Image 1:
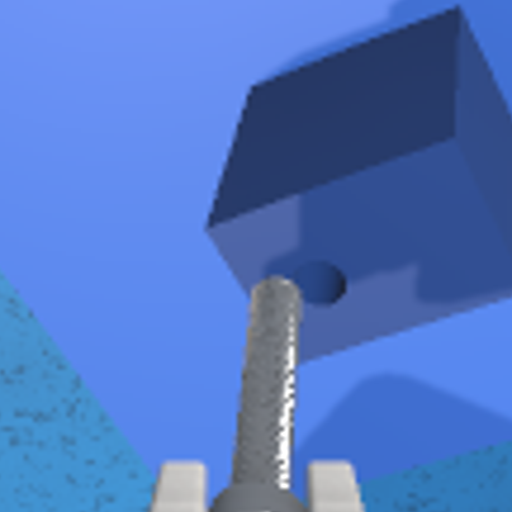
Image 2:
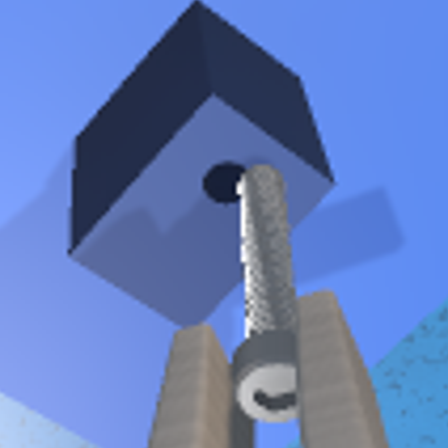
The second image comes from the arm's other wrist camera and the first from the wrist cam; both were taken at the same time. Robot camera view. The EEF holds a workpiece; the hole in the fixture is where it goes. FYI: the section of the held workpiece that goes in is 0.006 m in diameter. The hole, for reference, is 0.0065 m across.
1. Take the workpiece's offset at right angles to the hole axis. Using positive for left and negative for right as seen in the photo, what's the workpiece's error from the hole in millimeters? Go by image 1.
+4.6 mm
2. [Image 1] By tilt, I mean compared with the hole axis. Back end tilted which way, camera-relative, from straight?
Toward the camera.
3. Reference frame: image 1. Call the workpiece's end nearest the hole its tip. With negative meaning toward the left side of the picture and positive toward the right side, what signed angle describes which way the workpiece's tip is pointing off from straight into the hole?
-4.4°
